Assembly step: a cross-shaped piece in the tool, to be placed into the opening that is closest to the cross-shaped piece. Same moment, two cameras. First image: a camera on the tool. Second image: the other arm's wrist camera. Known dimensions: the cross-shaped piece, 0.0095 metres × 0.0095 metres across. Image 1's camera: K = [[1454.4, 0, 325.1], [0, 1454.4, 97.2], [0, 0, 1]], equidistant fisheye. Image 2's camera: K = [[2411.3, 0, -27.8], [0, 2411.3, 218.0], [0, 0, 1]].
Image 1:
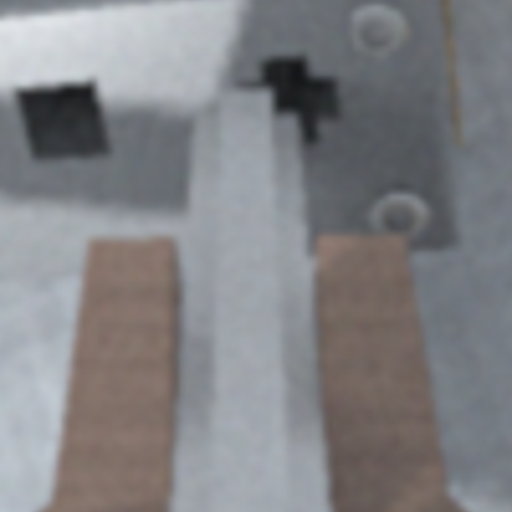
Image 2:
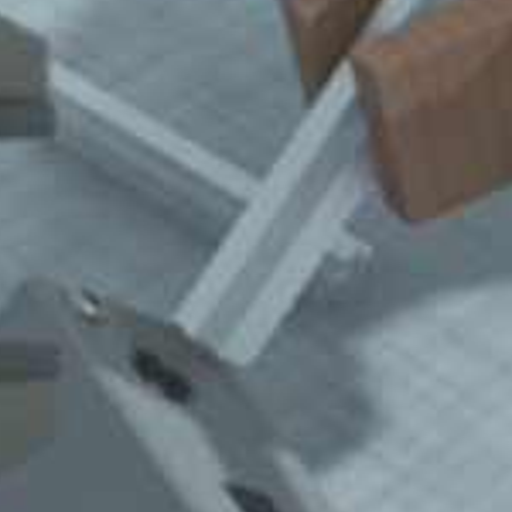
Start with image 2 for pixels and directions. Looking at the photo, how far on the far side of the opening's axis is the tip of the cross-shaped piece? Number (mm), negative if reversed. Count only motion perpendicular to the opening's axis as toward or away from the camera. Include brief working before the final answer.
Image 2: tip at (211, 343), opening at (161, 376)
Image 1: tip at (246, 134), opening at (289, 102)
Let g be the gap along the axis, d the offset away from image 2's camera, and s the offset to the right in image 2
s ≈ 2.1 mm
In image 2 it looks 6.4 mm out along the axis: 0.95 g + 0.32 d = 6.4
In image 1 it looks -3.4 mm across the axis (right is positive): 0.85 d - 0.53 s = -3.4
Solving: g = 7.6 mm, d = -2.7 mm
=> -2.7

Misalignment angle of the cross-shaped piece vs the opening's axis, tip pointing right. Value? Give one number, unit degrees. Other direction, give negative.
5

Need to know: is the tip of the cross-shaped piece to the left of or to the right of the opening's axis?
Right

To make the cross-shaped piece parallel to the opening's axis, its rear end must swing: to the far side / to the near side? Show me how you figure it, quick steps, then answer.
If it were straight, the cross-shaped piece would be seen about 73° from end-on
It's seen about 77° from end-on
Its rear end leans 77 - 73 = 4° to the far side, so its tip points to the near side
=> Near side
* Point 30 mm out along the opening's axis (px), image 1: (256, 267)
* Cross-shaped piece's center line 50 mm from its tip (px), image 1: (250, 485)
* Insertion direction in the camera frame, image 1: [0.07, -0.44, 0.90]
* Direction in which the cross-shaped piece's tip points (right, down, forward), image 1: [-0.05, -0.43, 0.90]
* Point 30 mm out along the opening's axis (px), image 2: (320, 178)
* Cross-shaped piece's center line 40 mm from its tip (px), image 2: (407, 48)
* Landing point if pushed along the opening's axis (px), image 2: (170, 393)
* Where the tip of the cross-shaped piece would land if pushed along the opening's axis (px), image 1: (255, 98)
